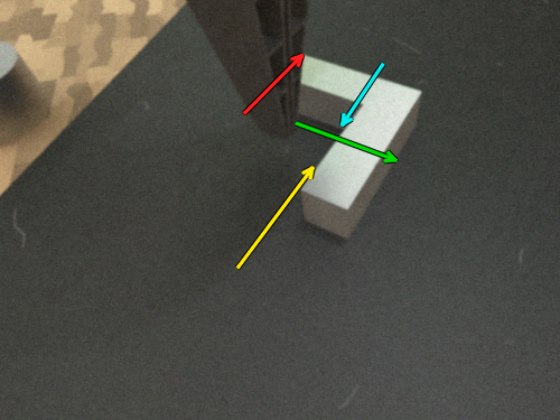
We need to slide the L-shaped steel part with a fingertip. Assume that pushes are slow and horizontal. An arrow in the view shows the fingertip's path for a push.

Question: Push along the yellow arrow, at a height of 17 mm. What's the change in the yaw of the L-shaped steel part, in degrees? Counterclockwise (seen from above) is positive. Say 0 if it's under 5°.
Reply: 0
